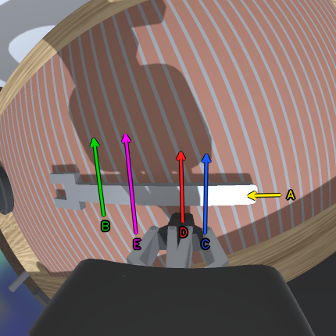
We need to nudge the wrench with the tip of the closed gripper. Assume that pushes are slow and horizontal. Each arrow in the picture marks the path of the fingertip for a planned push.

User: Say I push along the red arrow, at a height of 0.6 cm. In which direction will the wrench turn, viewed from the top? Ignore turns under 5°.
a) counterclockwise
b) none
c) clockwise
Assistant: a
